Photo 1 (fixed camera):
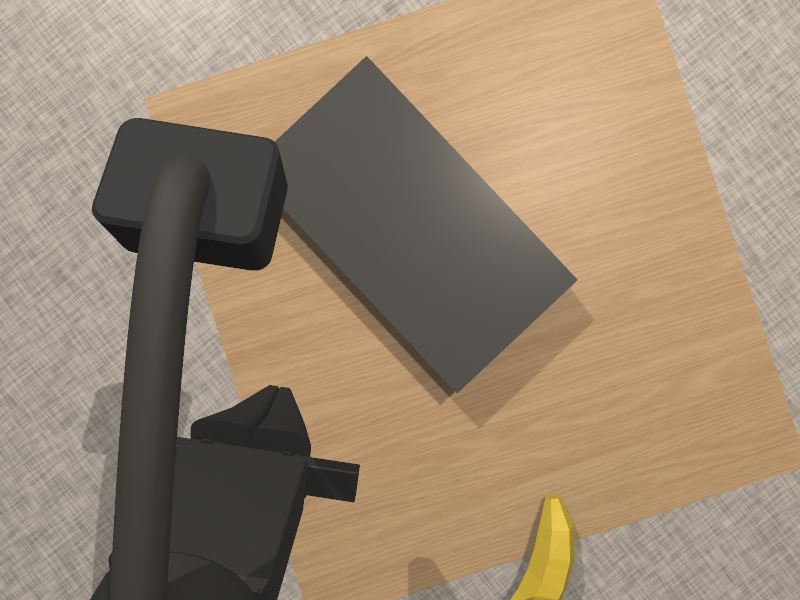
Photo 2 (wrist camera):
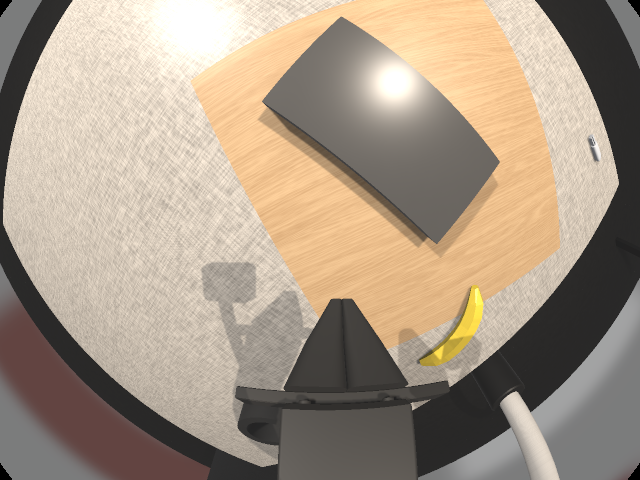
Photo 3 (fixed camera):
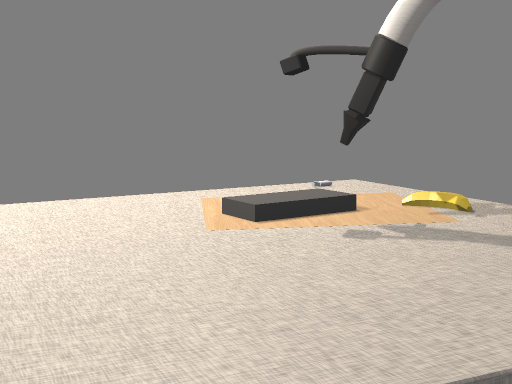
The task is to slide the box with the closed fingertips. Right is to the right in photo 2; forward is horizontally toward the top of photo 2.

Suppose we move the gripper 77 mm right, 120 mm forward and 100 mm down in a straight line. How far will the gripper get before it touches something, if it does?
About 160 mm
